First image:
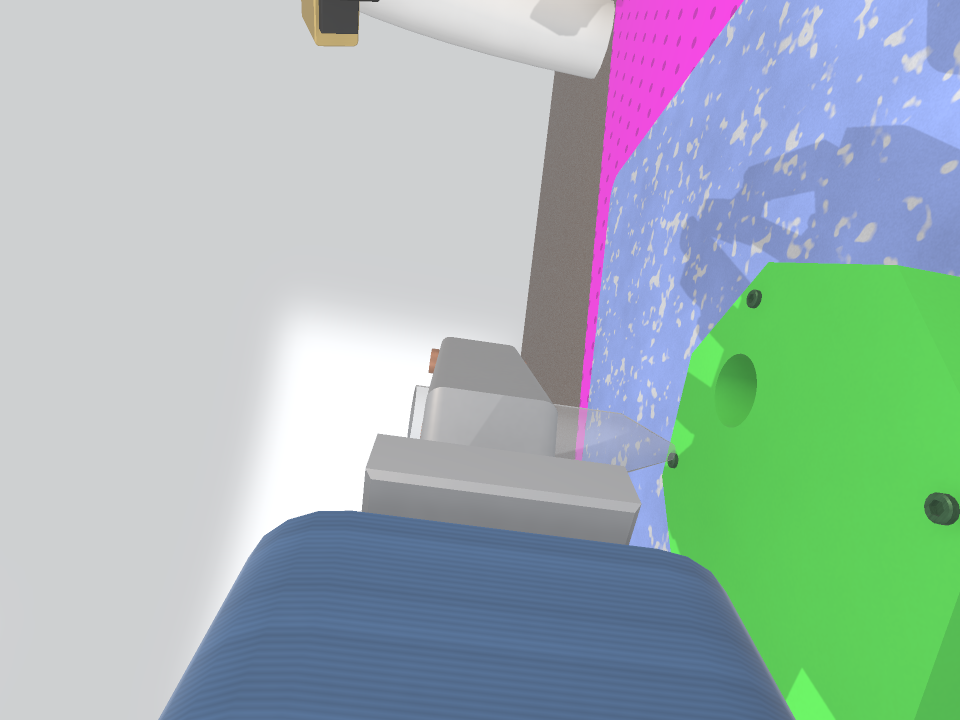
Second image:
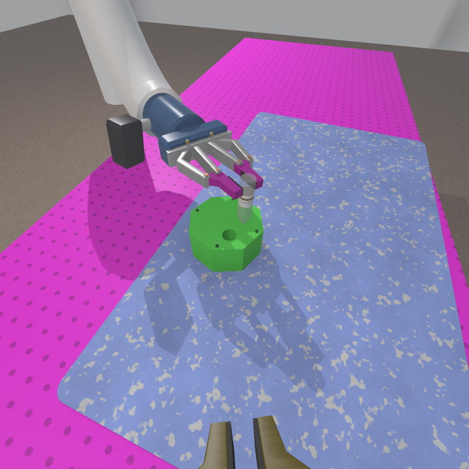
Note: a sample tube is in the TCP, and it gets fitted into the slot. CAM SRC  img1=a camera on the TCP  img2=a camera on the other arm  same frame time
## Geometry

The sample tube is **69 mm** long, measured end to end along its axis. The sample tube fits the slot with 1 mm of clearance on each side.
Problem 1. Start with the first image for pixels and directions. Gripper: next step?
Move the sample tube 17.9 mm up in the image and 9.3 mm towards the camera. Then guide it straight in.
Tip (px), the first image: (672, 451)
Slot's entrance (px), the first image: (734, 390)
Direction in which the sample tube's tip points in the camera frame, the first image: [0.99, 0.14, 0.06]
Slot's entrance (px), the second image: (229, 234)
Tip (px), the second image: (243, 223)
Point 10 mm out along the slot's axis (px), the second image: (229, 229)
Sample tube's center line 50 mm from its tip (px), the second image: (246, 192)
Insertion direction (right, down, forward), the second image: [-0.01, 0.64, 0.77]
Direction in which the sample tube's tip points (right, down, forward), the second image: [-0.05, 0.64, 0.77]
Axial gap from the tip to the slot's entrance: 9.3 mm
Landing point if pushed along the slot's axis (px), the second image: (242, 228)
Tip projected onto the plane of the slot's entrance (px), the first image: (706, 457)
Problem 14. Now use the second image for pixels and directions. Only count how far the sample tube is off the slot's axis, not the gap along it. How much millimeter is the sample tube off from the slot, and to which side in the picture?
16.5 mm to the right
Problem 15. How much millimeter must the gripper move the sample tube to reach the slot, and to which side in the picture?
16.5 mm to the left
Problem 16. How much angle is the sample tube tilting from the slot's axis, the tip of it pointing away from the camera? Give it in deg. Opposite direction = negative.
0
